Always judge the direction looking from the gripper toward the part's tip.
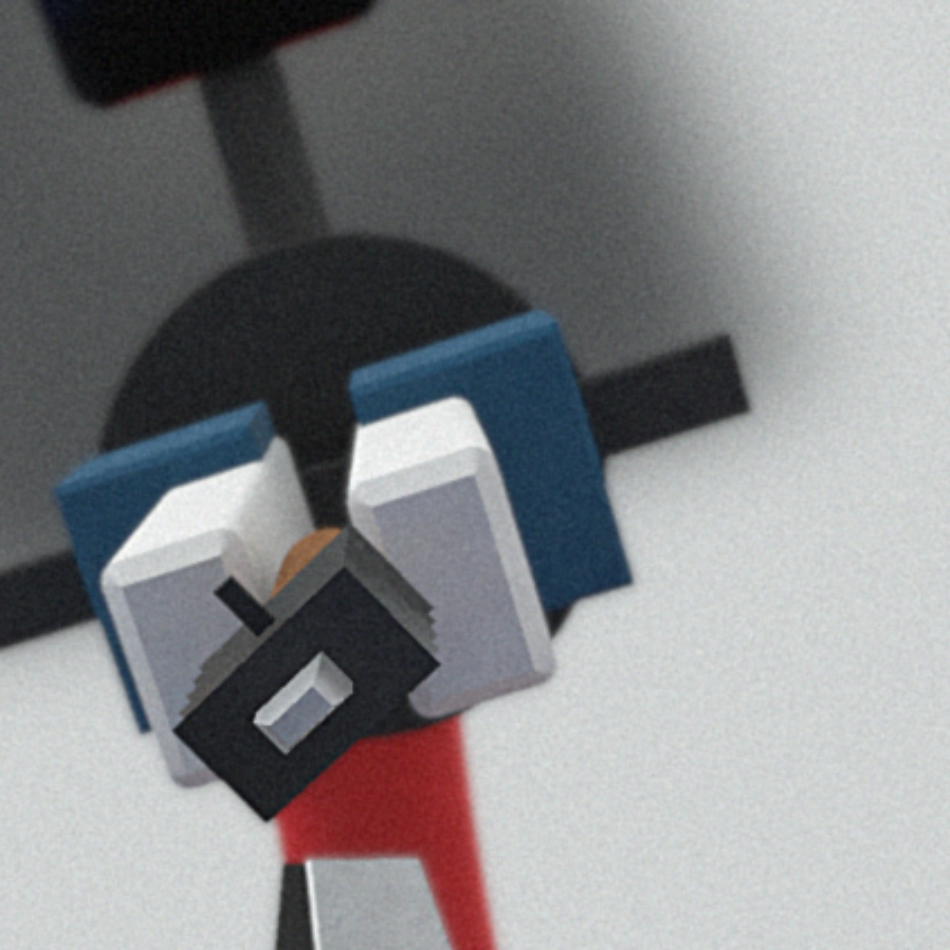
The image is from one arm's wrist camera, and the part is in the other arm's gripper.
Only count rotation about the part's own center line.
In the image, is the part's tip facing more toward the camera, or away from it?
toward
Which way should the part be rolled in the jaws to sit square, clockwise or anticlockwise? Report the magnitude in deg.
26 deg anticlockwise
